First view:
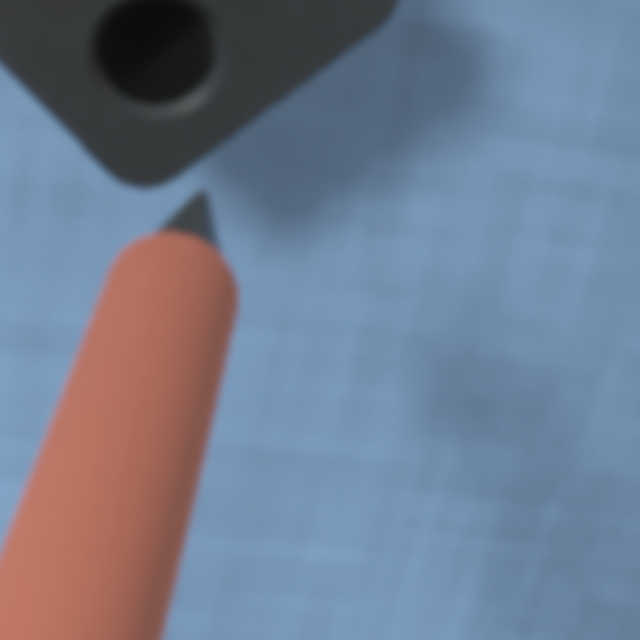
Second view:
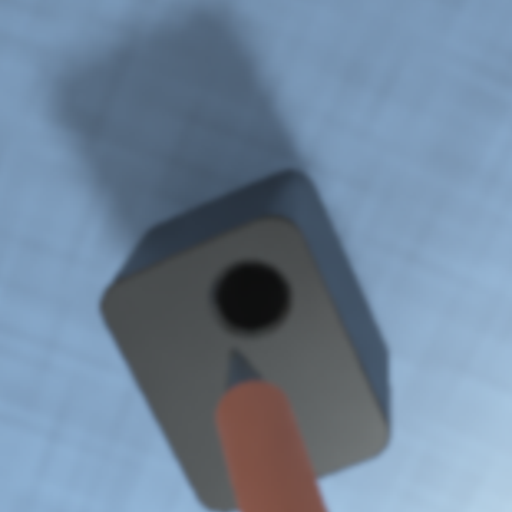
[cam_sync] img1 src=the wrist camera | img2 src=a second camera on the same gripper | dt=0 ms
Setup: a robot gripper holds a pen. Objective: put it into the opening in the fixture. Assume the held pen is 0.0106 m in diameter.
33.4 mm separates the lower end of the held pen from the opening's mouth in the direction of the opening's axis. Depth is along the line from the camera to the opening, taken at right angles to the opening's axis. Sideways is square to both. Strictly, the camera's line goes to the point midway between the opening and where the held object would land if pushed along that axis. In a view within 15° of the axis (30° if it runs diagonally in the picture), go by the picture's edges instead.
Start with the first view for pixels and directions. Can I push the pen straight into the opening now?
No. Tilt the pen's rear end 12° to the right and 8° away from the viewer, pivoting on its leading end. Move the pen 1.0 mm toward the viewer. Then push it straight in.
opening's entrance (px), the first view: [157, 54]
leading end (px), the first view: [202, 194]
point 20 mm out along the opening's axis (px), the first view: [183, 126]
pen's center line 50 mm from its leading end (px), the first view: [120, 464]
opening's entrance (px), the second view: [250, 299]
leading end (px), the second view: [233, 350]
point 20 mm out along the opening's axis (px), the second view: [239, 331]
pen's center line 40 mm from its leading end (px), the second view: [272, 476]
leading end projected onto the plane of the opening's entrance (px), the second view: [252, 294]
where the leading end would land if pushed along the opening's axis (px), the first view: [156, 63]
